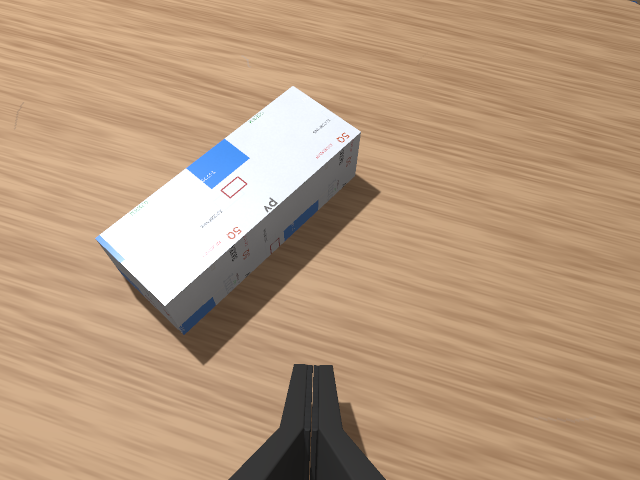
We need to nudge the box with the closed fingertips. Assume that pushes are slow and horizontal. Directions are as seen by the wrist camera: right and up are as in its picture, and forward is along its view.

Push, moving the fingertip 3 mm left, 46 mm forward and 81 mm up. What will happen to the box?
It slides, and turns counterclockwise by about 25° (seen from above).

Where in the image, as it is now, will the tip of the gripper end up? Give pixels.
(306, 155)

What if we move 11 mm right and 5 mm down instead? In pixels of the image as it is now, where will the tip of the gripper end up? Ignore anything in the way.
(348, 405)
